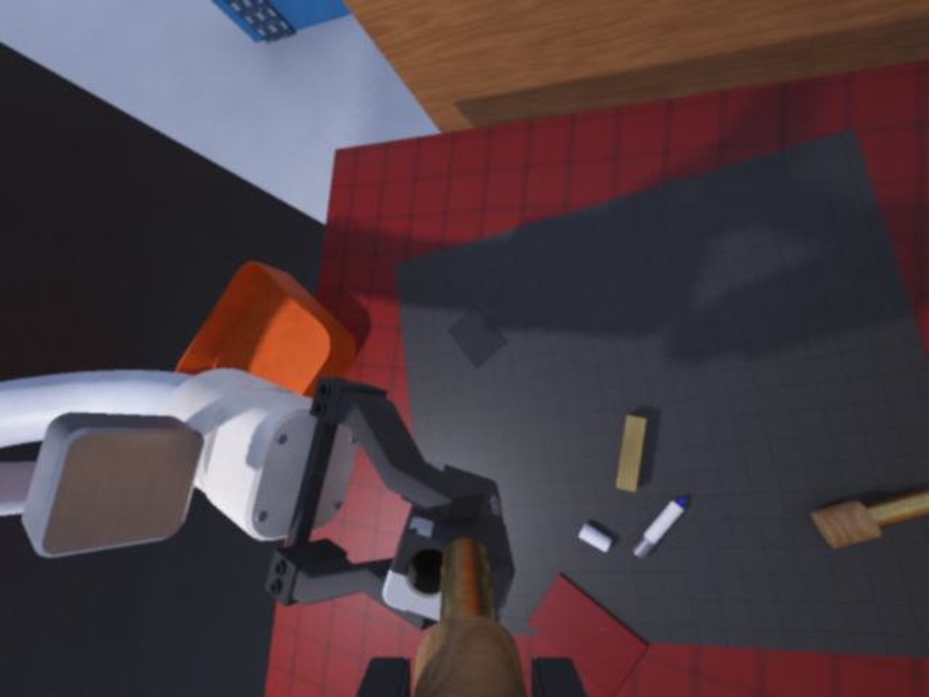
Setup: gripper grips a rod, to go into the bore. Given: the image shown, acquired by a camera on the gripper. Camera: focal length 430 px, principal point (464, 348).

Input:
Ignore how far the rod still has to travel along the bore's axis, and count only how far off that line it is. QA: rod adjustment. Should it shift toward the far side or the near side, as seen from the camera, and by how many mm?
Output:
Far side, 6.0 mm
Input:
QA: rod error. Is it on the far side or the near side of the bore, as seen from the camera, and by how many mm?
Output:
Near side, 6.0 mm
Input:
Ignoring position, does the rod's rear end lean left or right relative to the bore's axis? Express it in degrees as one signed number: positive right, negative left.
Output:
2
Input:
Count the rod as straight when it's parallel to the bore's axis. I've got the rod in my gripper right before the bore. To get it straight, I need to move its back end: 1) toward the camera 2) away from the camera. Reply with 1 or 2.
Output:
1
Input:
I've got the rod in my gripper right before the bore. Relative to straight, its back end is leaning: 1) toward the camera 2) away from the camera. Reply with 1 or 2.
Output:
2
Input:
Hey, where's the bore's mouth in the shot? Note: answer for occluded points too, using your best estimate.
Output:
(430, 572)
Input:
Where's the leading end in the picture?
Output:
(465, 559)
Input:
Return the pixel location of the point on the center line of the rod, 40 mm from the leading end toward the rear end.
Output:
(468, 671)
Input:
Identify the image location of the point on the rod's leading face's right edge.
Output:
(487, 560)
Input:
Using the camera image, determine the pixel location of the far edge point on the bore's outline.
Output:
(428, 595)
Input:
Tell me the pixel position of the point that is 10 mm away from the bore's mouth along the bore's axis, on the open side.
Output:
(427, 591)
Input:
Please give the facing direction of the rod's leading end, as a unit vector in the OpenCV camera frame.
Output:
[-0.02, -0.13, 0.99]
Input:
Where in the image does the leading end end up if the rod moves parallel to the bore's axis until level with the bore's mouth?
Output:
(465, 557)
